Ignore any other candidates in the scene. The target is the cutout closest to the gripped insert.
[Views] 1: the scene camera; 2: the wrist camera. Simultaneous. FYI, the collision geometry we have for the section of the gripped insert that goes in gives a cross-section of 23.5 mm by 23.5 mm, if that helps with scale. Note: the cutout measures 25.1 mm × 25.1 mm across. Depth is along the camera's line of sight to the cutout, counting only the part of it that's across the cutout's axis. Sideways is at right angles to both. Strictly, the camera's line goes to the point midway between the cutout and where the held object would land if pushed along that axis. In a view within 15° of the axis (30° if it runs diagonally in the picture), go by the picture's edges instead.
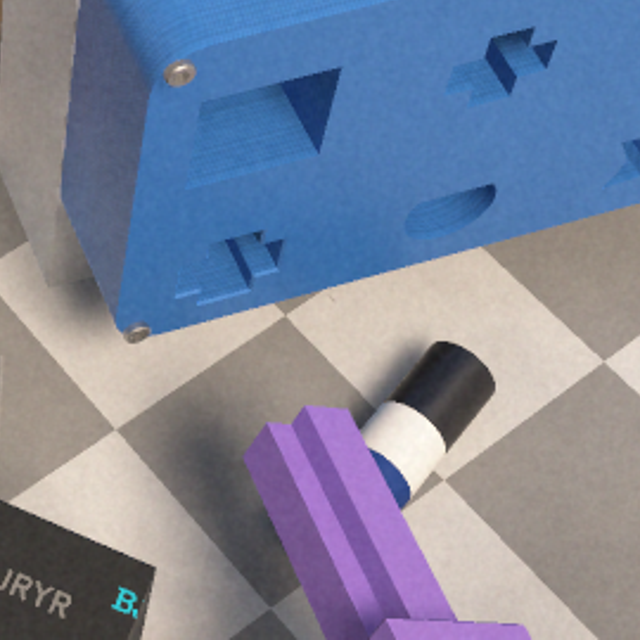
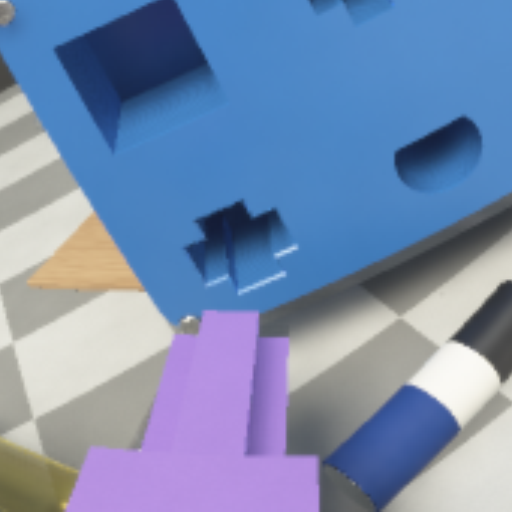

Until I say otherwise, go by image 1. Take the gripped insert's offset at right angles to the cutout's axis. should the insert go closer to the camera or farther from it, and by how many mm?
farther from the camera, 4.0 mm
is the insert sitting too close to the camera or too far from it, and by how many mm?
too close to the camera, 4.0 mm
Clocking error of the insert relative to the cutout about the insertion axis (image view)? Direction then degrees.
CW 25 deg
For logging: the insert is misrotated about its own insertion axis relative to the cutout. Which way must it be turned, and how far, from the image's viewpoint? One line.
counterclockwise 25 degrees
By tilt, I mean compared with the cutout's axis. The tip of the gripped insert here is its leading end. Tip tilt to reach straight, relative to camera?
11° toward the camera.
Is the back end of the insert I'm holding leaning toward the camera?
Yes.
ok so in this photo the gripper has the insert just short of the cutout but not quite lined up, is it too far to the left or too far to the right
too far to the left
